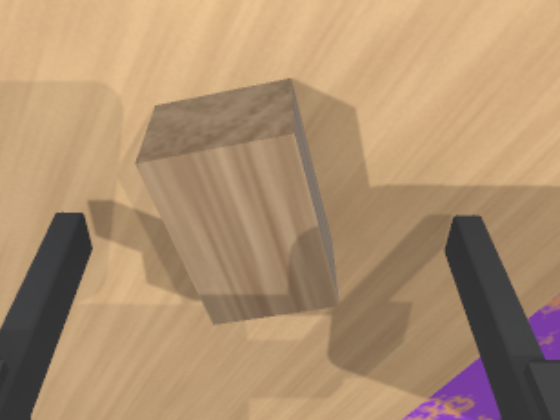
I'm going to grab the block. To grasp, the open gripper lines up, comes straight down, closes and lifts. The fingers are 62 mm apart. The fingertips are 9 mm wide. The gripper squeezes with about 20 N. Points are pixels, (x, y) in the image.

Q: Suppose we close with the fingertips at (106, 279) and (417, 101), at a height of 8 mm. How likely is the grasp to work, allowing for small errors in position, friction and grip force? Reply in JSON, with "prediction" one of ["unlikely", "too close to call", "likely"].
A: {"prediction": "likely"}
